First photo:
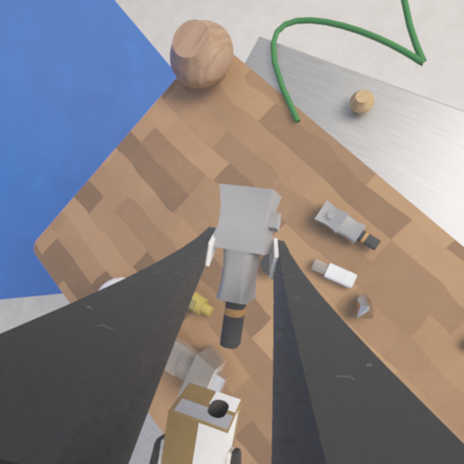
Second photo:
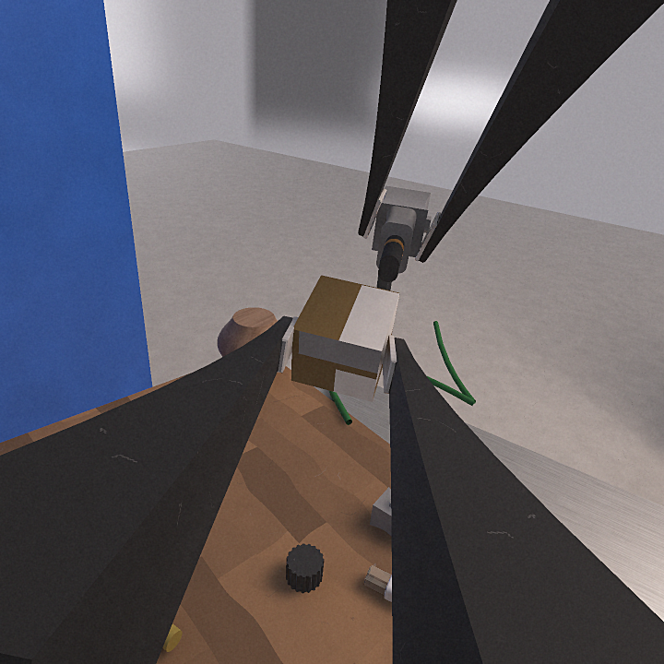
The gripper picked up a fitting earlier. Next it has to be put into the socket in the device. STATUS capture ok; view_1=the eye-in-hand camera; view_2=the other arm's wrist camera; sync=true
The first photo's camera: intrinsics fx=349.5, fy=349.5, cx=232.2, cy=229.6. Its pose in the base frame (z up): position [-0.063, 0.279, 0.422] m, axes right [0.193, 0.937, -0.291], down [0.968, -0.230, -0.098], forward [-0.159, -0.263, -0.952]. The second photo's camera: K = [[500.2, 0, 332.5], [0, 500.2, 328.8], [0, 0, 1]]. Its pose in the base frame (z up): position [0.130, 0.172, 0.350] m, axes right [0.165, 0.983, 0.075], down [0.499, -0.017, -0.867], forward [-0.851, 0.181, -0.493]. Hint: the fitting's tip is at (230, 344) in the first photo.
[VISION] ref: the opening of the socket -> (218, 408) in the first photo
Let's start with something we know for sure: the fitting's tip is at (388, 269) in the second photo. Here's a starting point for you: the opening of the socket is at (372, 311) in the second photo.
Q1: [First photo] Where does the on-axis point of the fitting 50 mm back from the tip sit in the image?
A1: (246, 226)

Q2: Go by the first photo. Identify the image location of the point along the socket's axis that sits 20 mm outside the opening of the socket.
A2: (225, 366)

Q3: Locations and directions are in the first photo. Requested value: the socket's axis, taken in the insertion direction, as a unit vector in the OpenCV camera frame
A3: [-0.16, 0.97, 0.16]

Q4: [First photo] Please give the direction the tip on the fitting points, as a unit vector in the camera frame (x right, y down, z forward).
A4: [-0.14, 0.99, 0.01]

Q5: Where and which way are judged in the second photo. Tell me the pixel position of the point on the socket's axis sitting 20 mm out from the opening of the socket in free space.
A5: (384, 278)

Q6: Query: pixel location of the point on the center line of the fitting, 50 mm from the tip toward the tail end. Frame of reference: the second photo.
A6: (401, 223)

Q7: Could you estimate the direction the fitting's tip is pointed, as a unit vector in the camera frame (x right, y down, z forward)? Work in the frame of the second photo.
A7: [-0.21, 0.52, -0.83]

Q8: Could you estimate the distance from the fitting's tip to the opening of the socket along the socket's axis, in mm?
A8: 29 mm

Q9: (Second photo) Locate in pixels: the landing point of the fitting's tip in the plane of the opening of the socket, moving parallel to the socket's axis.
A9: (371, 315)

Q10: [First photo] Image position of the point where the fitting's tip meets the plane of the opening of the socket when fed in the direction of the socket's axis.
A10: (219, 405)

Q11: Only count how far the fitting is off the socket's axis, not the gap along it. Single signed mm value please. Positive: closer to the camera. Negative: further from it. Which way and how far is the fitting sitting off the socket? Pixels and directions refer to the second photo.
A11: -2

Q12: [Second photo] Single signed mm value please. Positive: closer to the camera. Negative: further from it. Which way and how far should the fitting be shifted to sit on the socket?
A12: 2

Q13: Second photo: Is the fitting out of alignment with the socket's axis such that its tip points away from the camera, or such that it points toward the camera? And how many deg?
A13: toward, 9 deg

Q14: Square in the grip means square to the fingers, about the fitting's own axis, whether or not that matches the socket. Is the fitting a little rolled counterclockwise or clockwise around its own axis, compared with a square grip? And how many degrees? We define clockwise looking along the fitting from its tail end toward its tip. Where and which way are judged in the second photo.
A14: clockwise, 14 deg

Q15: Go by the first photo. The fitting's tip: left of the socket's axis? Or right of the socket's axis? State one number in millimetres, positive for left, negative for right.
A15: 0
